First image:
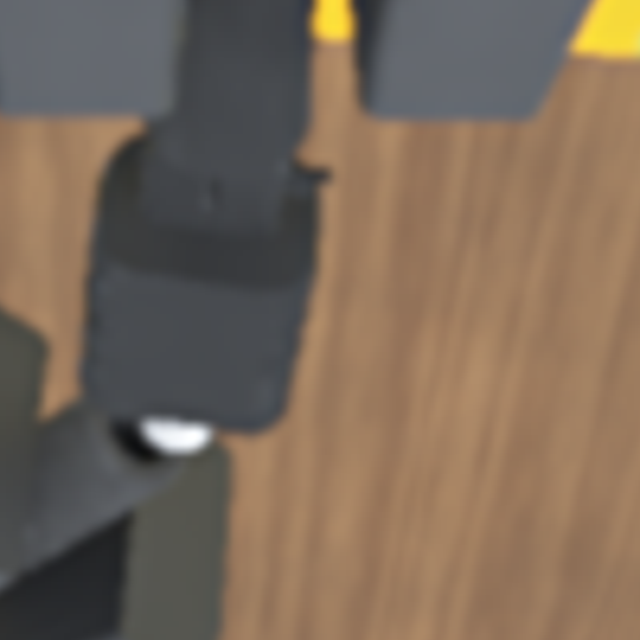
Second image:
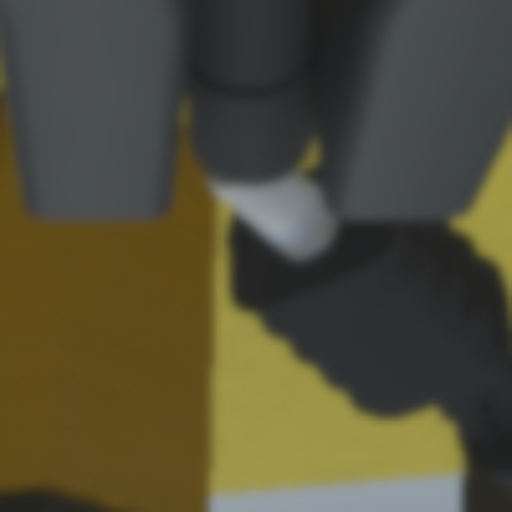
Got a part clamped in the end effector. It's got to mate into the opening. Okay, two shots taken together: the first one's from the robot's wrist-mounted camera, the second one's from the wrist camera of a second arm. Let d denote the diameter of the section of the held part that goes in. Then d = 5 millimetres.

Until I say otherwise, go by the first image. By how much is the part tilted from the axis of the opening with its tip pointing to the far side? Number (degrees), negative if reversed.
27

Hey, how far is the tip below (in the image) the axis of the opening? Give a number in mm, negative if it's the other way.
0.8

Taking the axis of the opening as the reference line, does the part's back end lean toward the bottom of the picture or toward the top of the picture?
Up

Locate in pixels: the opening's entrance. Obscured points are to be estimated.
[138, 428]

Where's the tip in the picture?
[177, 417]

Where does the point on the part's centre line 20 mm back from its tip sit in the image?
[199, 273]

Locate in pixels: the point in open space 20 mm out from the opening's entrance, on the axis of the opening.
[321, 309]

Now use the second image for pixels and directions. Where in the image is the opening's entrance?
[251, 137]

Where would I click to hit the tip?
[234, 159]

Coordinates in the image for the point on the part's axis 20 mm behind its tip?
[384, 298]

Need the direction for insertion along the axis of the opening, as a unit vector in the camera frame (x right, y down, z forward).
[-0.11, -0.61, -0.79]

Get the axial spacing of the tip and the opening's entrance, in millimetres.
2.8

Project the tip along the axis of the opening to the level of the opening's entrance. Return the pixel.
[233, 136]

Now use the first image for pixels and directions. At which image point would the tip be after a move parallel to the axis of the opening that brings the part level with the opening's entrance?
[152, 432]
